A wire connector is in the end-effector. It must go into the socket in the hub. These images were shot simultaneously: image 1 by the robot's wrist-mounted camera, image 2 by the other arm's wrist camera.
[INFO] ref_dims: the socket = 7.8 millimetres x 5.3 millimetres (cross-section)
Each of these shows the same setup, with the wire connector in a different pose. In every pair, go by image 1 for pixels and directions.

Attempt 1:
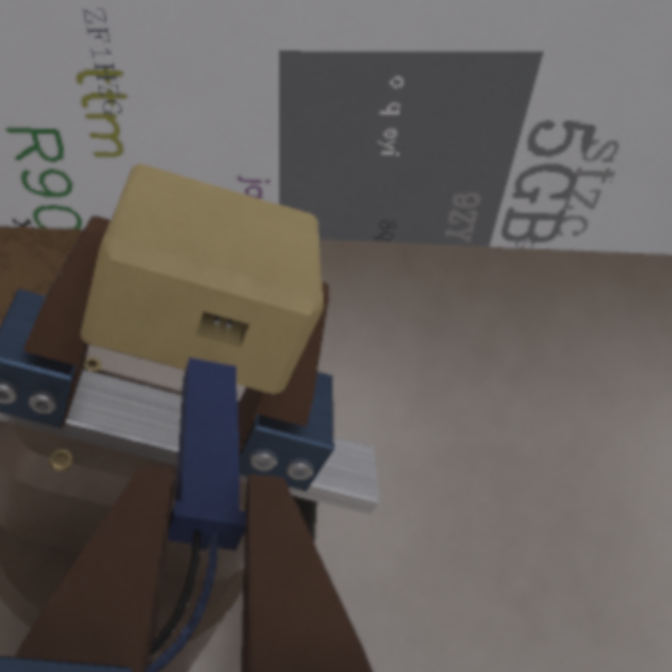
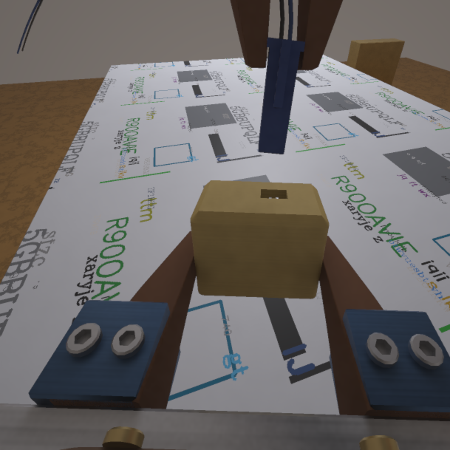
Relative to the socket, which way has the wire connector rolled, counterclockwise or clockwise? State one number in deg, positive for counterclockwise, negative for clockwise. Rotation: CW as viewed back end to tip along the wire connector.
2

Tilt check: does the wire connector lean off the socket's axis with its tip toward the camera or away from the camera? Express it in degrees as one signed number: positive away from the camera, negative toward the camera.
-1

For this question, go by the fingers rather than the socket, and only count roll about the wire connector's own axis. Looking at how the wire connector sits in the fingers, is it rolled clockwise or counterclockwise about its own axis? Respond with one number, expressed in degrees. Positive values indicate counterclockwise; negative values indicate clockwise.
-11
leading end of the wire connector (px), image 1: [209, 371]

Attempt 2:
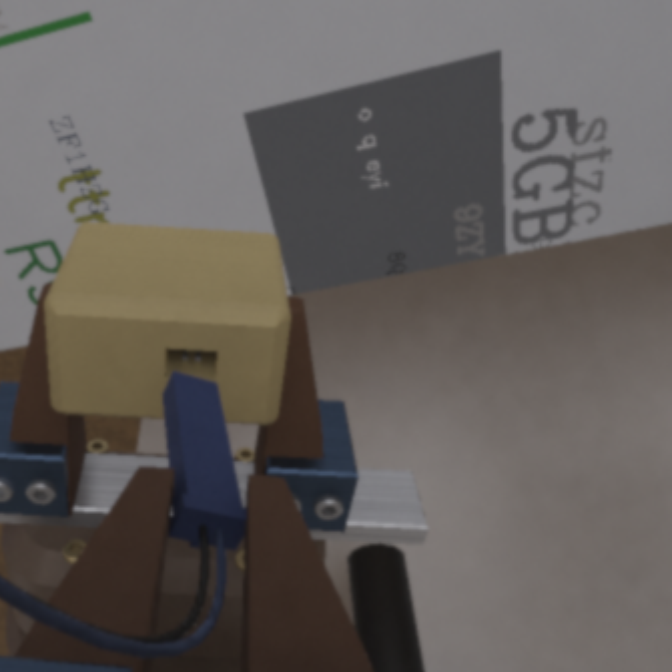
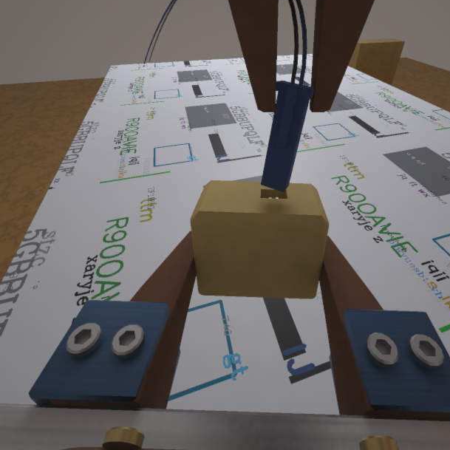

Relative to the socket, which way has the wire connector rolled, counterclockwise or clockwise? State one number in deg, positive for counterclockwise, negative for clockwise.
-19

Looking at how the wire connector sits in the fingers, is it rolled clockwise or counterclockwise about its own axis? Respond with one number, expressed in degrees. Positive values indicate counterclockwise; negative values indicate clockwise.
-19
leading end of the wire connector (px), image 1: [189, 387]

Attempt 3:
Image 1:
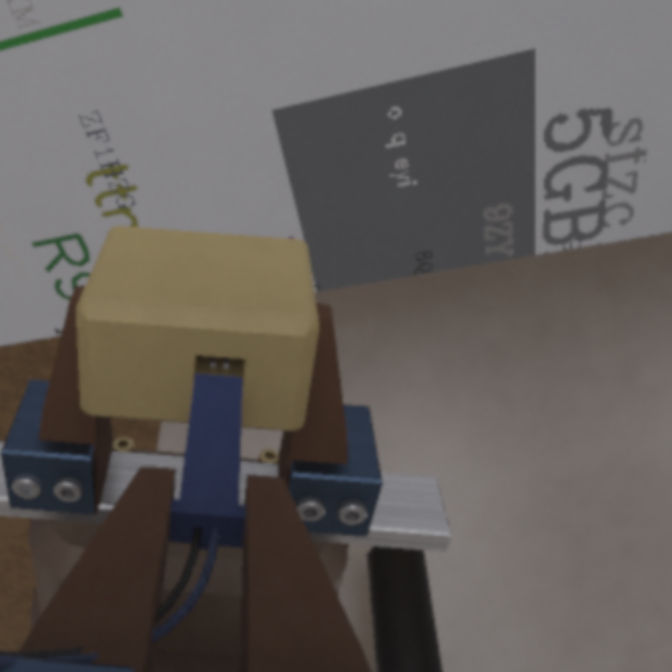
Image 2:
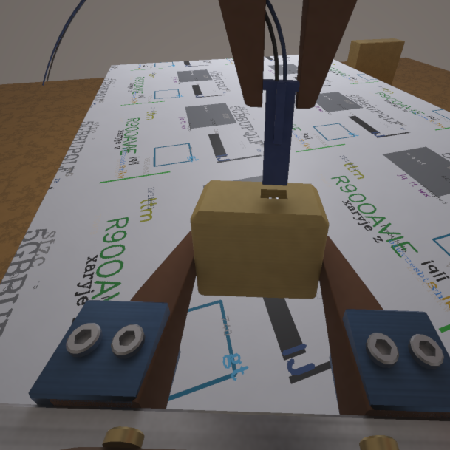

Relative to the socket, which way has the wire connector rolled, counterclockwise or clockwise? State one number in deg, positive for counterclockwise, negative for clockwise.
0

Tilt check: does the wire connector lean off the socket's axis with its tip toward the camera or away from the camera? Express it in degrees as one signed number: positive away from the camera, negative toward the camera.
0

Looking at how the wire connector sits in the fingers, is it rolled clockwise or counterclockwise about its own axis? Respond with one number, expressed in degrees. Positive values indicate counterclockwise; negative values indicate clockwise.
0
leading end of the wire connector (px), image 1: [217, 386]

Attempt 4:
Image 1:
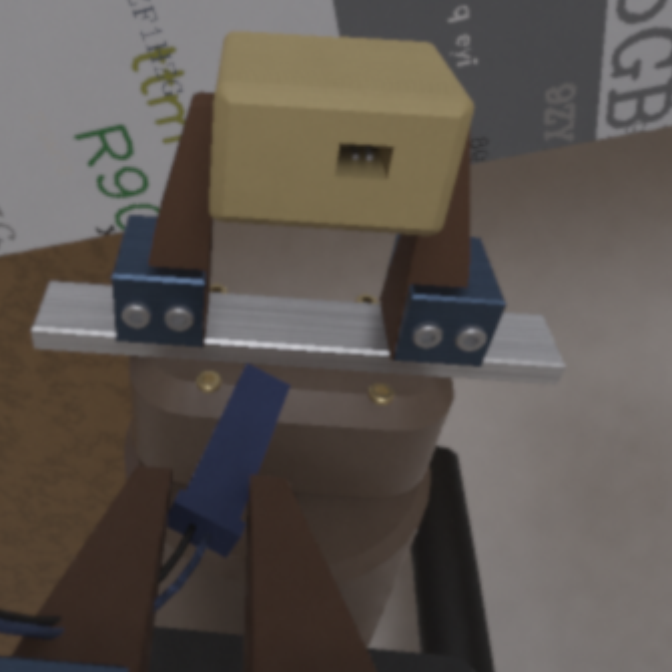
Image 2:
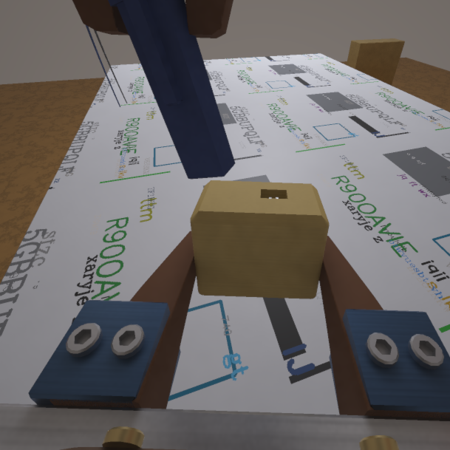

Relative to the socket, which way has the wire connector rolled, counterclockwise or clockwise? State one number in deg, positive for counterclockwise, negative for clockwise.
-17

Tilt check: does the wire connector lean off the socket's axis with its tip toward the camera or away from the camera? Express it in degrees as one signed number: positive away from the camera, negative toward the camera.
3

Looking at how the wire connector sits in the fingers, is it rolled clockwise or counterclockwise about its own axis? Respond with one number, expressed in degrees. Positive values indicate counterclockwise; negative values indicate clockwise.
-17
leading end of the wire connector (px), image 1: [263, 382]
